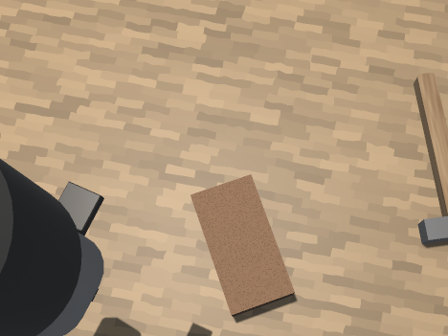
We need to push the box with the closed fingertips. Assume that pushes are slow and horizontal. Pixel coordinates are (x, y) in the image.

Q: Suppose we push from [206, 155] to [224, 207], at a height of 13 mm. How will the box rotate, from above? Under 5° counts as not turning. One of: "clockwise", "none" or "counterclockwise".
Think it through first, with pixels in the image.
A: In the image, it goes mostly down.
The center of mass is at [242, 245].
The push's line passes through the center of mass.
Pushing down, through the center of mass, slides it with almost no turn.
Answer: none
